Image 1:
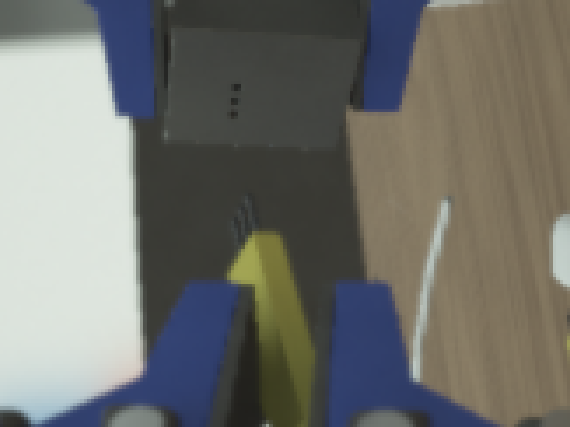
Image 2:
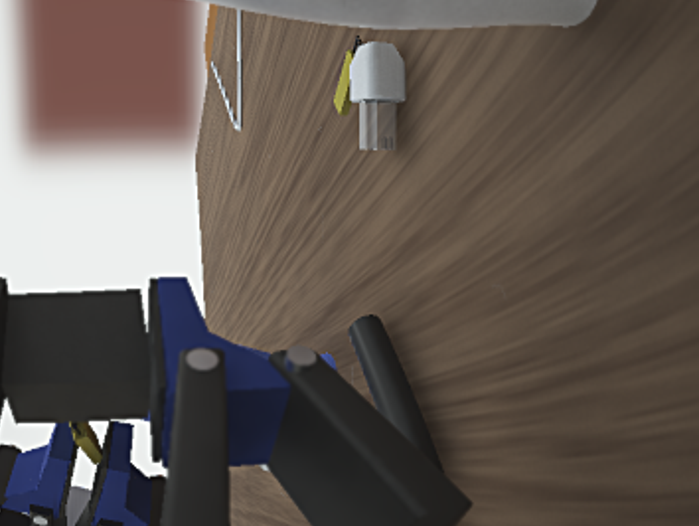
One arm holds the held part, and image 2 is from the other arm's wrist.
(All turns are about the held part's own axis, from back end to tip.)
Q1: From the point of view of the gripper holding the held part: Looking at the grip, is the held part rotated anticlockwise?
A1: No

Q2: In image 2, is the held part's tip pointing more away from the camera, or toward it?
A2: Toward

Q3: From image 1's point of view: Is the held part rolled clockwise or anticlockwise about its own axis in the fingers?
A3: Clockwise
